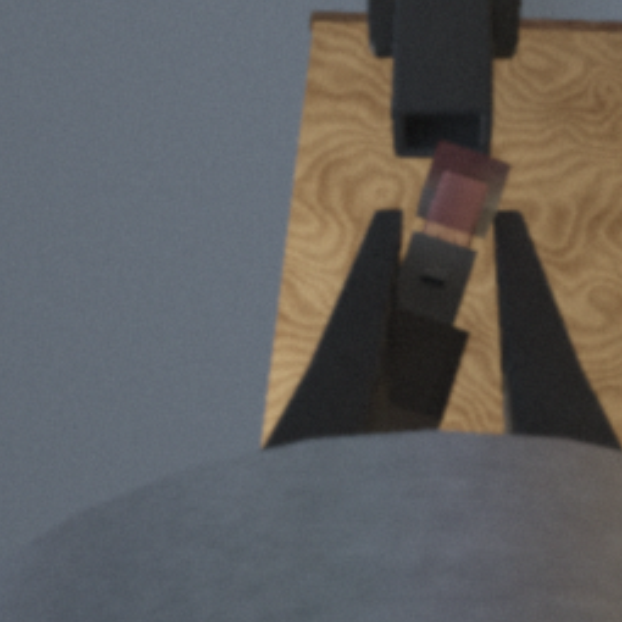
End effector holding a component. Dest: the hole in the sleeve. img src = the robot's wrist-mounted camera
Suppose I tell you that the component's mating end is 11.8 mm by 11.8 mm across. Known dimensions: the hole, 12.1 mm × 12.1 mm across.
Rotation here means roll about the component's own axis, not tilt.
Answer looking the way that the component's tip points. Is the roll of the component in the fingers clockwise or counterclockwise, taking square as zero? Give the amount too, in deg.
7° clockwise
